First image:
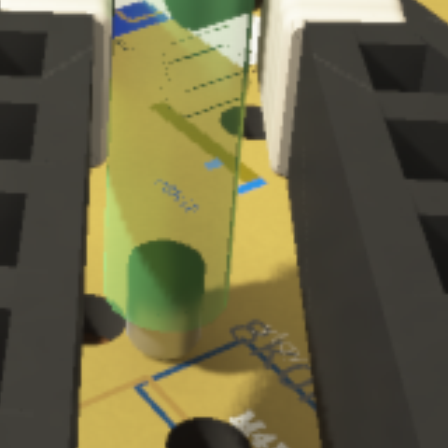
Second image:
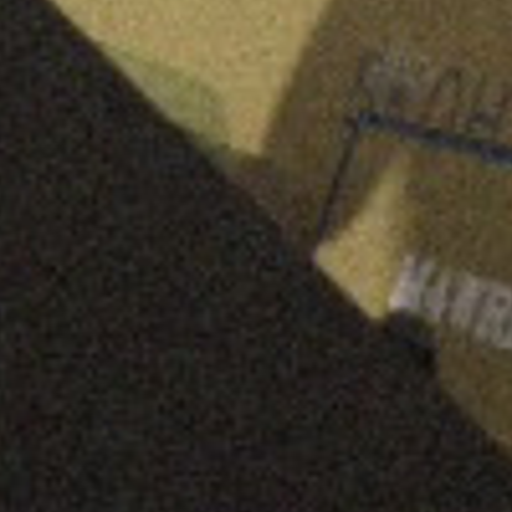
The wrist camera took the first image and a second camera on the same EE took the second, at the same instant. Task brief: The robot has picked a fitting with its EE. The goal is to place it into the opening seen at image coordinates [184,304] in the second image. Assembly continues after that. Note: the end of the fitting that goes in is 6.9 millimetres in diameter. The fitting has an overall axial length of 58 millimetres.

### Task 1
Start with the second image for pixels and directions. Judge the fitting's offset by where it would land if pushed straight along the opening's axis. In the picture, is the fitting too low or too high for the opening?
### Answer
It's too high in the picture.
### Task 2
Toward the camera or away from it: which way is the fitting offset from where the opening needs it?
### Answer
Toward
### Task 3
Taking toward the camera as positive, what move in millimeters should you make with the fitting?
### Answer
-5.9 mm
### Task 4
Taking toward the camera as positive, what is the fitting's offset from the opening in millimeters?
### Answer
5.9 mm
